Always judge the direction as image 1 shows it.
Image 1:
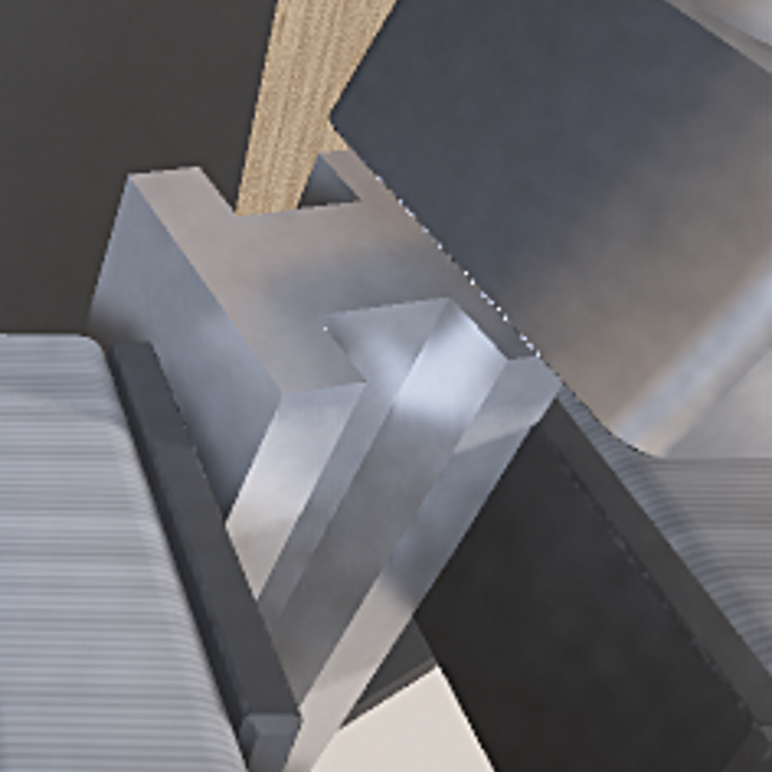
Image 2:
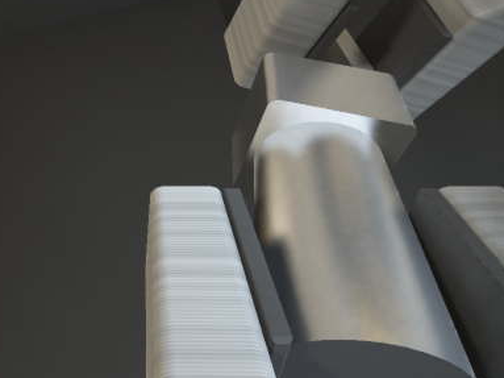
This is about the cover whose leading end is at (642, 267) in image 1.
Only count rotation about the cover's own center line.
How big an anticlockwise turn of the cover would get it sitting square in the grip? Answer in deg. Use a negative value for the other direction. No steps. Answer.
6
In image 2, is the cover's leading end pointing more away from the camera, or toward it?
away
